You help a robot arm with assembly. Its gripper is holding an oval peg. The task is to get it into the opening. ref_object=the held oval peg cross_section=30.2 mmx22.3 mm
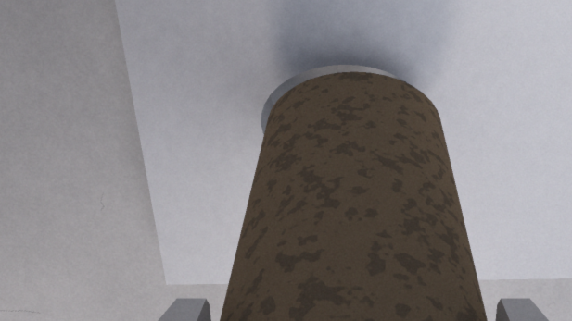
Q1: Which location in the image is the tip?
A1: (354, 128)
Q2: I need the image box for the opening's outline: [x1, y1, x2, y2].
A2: [261, 65, 427, 175]
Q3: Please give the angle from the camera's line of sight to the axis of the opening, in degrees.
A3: 29°
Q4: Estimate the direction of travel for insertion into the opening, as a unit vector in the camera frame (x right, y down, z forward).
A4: [0.00, -0.41, 0.91]
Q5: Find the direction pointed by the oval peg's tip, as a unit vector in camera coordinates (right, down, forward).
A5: [0.00, -0.45, 0.89]
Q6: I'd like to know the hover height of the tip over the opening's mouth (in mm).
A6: 10 mm
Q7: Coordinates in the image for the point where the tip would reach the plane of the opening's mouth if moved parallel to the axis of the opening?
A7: (354, 104)
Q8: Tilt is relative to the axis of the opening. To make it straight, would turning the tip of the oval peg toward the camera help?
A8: No
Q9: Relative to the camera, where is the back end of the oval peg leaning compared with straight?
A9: Away from the camera
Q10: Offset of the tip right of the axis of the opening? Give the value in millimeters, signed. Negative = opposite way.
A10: +2
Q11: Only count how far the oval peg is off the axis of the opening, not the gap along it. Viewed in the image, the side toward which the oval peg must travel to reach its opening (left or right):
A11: Left
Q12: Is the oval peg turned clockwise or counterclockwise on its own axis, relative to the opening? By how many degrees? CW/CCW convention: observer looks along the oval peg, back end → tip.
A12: Clockwise, 1°
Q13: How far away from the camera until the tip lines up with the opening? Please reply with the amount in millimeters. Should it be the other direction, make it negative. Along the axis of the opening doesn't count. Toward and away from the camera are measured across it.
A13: +4
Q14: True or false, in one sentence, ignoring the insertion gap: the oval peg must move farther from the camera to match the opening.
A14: True, it must move farther from the camera.
